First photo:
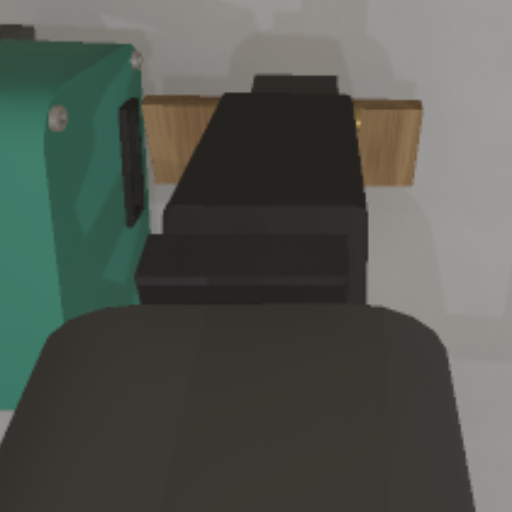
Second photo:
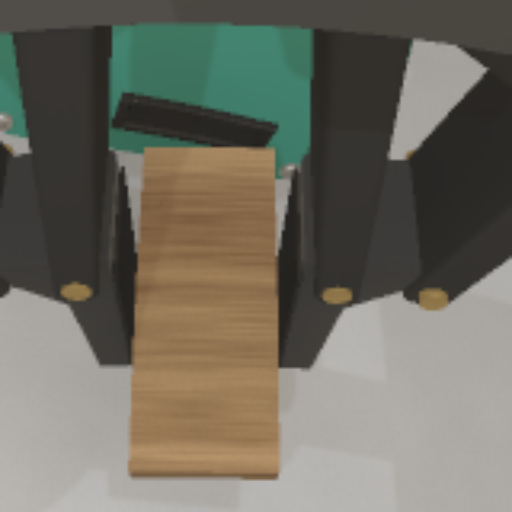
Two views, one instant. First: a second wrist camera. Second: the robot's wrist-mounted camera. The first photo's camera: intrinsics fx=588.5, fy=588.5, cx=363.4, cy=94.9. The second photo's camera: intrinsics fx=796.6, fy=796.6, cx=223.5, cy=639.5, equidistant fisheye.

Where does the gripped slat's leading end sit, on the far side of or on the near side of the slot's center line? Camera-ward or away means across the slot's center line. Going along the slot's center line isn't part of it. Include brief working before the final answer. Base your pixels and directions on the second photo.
The second photo: tip at (209, 152), slot at (194, 128)
The first photo: tip at (150, 141), slot at (136, 162)
Let g be the gap along the axis, d the offset away from the second photo's camera, and s the offset to the right in the second photo
s ≈ 3.4 mm
In the second photo it looks 5.4 mm out along the axis: 0.77 g + 0.64 d - 0.01 s = 5.4
In the first photo it looks -5.9 mm across the axis (down is positive): -0.64 d - 0.77 s = -5.9
Solving: g = 2.8 mm, d = 5.1 mm
Final answer: Far side
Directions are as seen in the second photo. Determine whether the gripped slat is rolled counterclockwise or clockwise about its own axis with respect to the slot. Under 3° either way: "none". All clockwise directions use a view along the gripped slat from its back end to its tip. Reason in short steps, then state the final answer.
Across its tip, its midline runs from (145, 153) to (273, 154)
Matched to the slot, that would run from (146, 141) to (269, 165)
So it's rolled about 17° counterclockwise
Final answer: Counterclockwise
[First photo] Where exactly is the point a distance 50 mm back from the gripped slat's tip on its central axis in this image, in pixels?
(333, 143)
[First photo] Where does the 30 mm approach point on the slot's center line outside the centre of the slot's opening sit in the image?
(248, 164)
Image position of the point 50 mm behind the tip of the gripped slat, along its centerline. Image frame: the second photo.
(205, 357)
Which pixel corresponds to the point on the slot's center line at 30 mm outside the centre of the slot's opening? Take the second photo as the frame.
(189, 242)
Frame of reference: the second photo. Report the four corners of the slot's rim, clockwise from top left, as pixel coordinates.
(131, 107), (262, 134), (252, 149), (124, 124)
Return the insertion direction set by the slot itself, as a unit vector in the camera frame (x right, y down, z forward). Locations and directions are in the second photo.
[0.02, -1.00, 0.06]
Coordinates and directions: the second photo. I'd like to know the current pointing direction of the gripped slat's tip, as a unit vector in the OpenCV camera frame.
[0.01, -1.00, 0.05]
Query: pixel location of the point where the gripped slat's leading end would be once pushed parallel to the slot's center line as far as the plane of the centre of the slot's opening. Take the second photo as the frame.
(209, 143)
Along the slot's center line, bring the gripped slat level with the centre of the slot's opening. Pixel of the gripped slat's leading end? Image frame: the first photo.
(139, 140)
